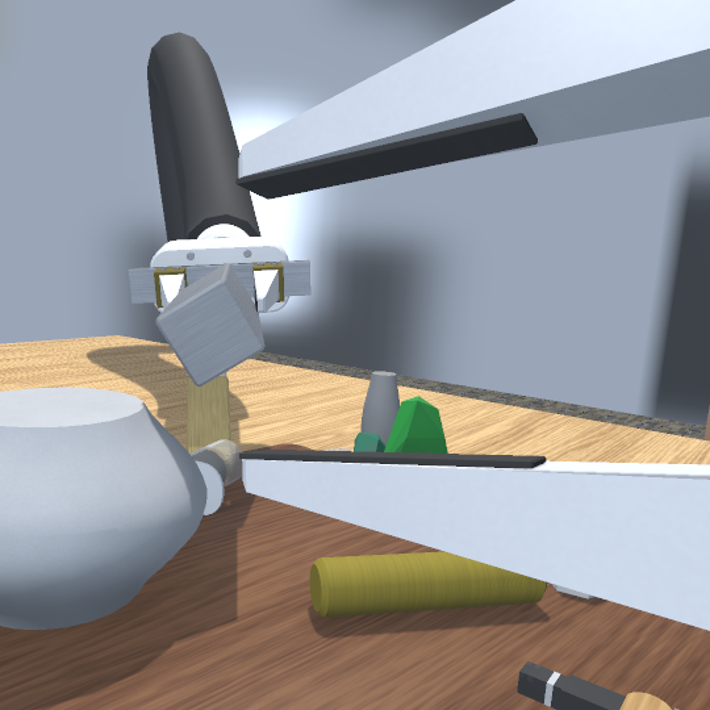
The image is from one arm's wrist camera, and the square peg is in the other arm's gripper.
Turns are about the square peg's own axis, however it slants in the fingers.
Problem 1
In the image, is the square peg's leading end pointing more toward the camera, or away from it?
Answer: Toward
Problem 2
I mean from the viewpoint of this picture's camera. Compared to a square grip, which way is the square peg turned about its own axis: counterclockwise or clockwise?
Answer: Counterclockwise
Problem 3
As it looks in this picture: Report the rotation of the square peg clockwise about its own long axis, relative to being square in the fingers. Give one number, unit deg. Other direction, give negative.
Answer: -28
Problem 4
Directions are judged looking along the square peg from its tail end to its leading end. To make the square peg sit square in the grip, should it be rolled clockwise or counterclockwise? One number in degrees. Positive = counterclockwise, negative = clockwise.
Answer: 28
